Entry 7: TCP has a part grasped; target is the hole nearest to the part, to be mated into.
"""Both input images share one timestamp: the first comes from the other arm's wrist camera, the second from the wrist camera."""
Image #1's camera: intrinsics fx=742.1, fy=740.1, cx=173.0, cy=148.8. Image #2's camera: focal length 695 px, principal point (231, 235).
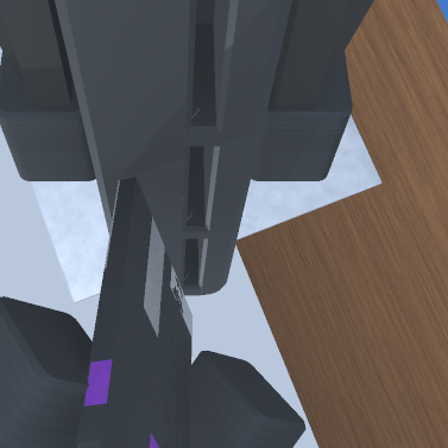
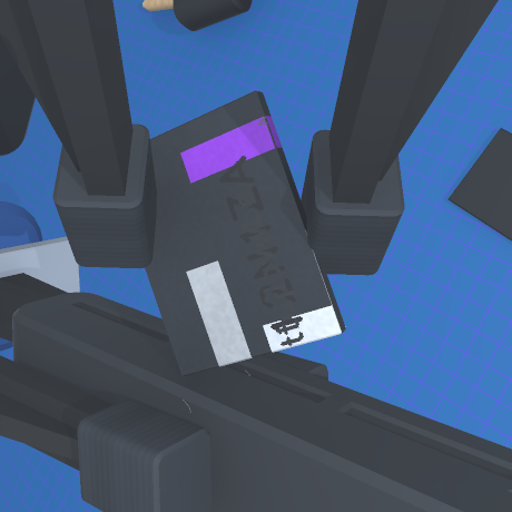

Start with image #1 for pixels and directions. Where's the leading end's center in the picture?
(158, 252)

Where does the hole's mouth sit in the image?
(198, 194)

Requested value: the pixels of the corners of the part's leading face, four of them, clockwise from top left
(118, 179), (136, 175), (192, 315), (177, 317)

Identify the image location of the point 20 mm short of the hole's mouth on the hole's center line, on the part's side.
(201, 370)

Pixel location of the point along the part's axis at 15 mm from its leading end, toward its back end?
(149, 355)

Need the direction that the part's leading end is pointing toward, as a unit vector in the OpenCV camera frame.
[0.04, -0.61, 0.79]

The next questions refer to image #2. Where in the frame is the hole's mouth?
(250, 369)

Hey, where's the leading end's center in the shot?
(260, 354)

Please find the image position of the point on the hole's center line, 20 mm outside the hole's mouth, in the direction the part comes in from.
(257, 233)

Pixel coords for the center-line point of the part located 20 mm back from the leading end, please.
(210, 211)

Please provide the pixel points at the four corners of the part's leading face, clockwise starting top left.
(182, 377), (189, 372), (346, 329), (342, 334)

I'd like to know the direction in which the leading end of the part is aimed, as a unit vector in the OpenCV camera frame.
[0.33, 0.94, -0.03]

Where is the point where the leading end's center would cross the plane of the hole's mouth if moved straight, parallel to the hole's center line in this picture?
(258, 391)

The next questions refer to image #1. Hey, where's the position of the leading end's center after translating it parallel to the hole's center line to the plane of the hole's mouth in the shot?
(158, 210)

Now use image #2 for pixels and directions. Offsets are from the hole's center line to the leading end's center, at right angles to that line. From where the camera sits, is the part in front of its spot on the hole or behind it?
in front

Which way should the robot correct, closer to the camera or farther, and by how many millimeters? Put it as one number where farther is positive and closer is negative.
+6.9 mm

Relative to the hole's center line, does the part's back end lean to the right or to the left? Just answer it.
Left

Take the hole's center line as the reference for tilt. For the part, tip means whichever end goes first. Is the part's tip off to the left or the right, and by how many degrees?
The right, 22°

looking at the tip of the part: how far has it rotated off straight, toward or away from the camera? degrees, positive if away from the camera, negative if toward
-15°

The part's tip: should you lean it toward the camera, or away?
away

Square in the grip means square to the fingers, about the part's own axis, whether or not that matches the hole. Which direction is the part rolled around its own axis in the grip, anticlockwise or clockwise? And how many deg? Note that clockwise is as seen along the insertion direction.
26 deg clockwise

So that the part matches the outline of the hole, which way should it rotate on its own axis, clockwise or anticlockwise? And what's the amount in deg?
16 deg clockwise

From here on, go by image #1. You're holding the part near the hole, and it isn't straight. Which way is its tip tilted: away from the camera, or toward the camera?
away

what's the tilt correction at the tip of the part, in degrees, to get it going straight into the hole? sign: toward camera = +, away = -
+26°

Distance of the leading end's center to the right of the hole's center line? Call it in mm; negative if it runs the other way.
-4.8

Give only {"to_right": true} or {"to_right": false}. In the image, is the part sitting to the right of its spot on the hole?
{"to_right": false}
